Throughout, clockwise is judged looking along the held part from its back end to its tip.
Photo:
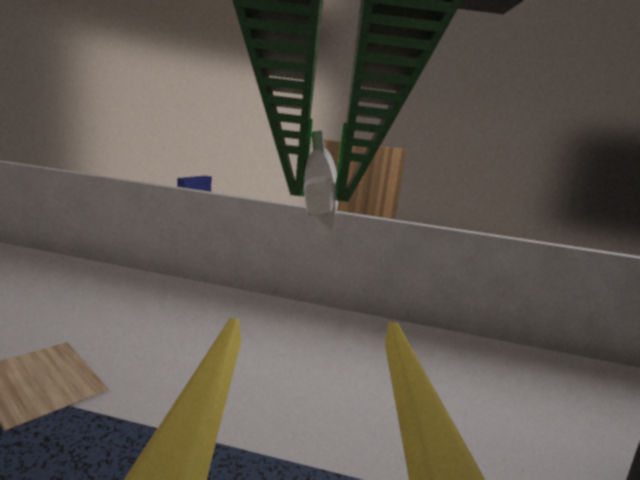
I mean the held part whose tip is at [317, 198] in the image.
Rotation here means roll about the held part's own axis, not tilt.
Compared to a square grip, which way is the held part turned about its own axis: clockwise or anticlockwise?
clockwise

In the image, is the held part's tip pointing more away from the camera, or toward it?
toward
